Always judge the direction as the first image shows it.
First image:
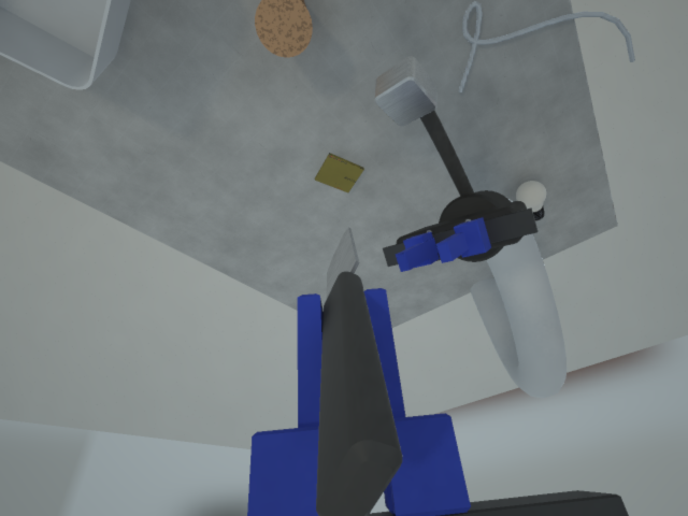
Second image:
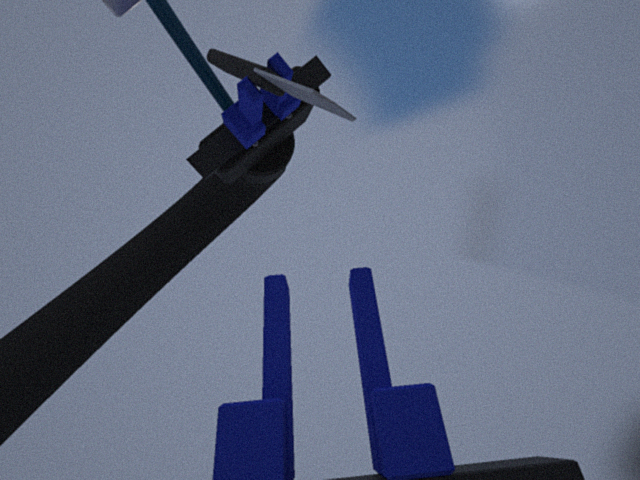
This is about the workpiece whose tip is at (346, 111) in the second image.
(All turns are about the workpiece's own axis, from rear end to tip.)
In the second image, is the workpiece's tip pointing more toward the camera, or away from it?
Toward
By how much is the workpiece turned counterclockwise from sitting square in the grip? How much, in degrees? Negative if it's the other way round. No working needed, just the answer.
-28.9
